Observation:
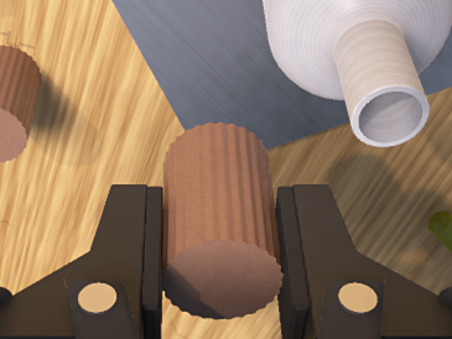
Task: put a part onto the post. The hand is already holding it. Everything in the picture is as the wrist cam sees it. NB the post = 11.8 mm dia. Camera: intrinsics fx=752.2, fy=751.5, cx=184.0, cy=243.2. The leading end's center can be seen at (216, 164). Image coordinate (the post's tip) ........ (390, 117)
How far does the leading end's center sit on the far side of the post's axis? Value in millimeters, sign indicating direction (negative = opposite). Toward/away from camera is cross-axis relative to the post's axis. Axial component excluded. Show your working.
Leading end at (216, 164), post at (390, 117)
Gap along the axis ≈ 1.4 mm
Pushed straight on, it lands at (216, 159)
Its miss has a component of 8.0 px away from the camera
Scale that way ≈ 4.99 px/mm
Offset = 8.0 / 4.99 = 1.6 mm
=> 1.6
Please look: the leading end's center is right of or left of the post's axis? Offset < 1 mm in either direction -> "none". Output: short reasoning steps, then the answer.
Leading end at (216, 164), post at (390, 117)
Gap along the axis ≈ 1.4 mm
Pushed straight on, it lands at (216, 159)
Its miss has a component of 178.4 px left
Scale that way ≈ 6.49 px/mm
Offset = 178.4 / 6.49 = 27.5 mm
=> left
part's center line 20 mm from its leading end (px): (220, 256)
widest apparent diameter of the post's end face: 80 px
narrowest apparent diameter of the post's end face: 59 px
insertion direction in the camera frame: [0.00, -0.72, 0.69]
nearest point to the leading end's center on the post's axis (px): (391, 123)
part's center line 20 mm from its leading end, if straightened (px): (220, 256)
